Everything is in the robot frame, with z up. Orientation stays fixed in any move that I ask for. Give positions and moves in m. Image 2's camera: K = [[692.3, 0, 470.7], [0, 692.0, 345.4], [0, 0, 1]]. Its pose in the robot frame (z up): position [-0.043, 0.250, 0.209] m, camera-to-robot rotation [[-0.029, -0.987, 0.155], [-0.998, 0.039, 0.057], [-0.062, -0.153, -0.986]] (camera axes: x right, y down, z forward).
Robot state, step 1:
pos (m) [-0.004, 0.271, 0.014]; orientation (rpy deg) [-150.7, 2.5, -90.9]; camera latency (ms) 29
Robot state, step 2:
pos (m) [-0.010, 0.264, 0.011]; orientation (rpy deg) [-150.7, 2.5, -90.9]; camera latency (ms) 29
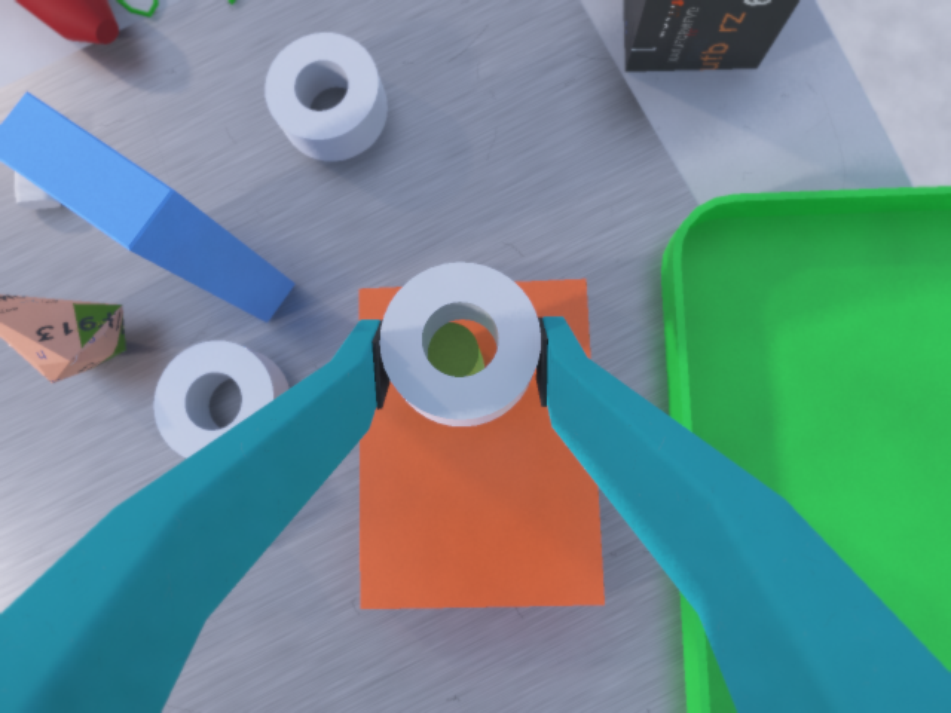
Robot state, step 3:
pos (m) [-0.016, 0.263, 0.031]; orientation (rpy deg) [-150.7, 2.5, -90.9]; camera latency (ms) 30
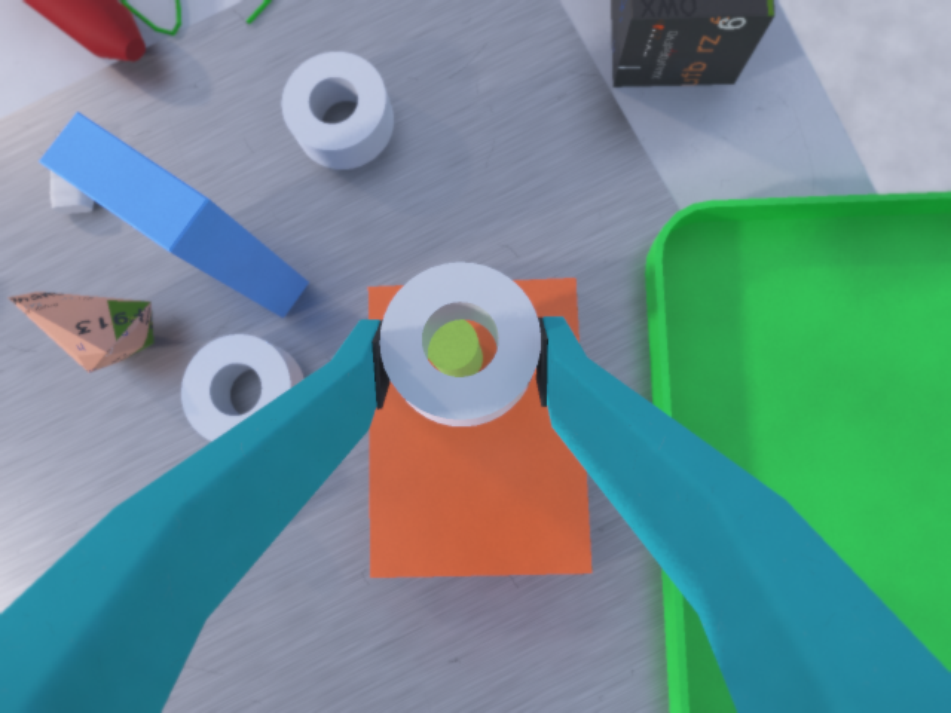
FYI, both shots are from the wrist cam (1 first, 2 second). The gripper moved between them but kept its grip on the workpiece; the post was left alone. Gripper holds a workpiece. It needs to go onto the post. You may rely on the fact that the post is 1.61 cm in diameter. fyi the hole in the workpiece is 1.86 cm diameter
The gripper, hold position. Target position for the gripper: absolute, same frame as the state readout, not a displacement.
[-0.016, 0.263, 0.031]
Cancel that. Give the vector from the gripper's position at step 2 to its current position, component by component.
[-0.006, -0.001, 0.020]
